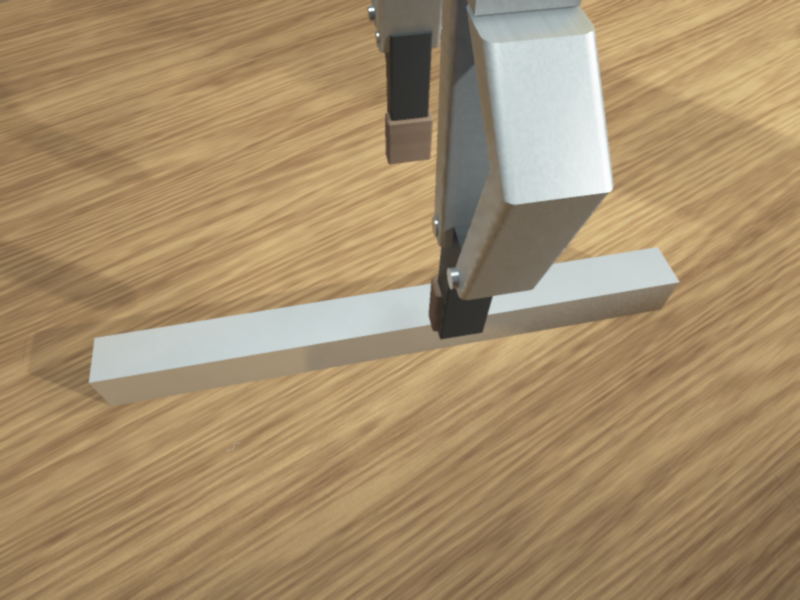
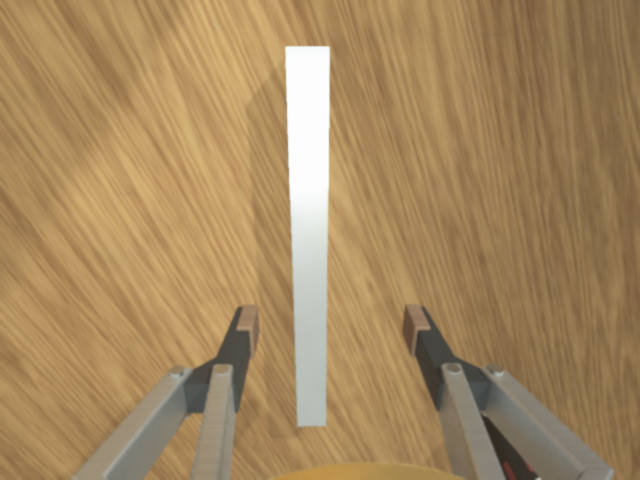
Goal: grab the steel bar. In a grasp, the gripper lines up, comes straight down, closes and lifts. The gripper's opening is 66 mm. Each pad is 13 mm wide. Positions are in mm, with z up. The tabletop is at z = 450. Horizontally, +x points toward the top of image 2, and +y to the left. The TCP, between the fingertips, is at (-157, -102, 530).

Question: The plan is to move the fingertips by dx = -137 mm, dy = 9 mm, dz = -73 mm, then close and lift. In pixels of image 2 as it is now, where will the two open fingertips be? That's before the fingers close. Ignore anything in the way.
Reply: (269, 415) and (355, 414)

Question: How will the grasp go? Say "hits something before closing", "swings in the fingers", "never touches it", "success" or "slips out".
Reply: swings in the fingers

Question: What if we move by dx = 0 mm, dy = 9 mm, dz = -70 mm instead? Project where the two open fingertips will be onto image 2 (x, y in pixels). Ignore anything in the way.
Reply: (259, 254) and (364, 254)

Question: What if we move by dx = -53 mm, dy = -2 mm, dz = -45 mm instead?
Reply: (276, 349) and (382, 348)

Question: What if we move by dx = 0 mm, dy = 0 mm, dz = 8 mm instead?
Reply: (256, 329) and (407, 329)

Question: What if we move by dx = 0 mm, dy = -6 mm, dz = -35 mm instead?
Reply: (277, 281) and (399, 281)
